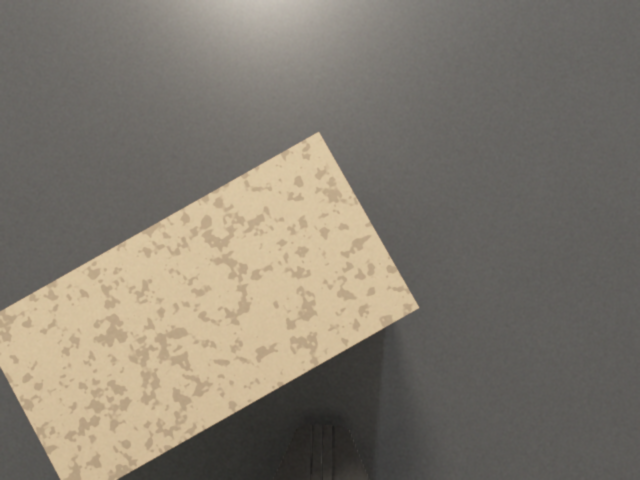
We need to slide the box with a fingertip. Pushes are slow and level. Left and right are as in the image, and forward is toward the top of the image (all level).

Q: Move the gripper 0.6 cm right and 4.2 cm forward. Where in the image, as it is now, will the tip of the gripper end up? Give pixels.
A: (345, 262)

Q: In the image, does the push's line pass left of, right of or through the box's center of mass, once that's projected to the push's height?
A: Right of it

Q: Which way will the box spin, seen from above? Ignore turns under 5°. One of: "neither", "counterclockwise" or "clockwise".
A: counterclockwise
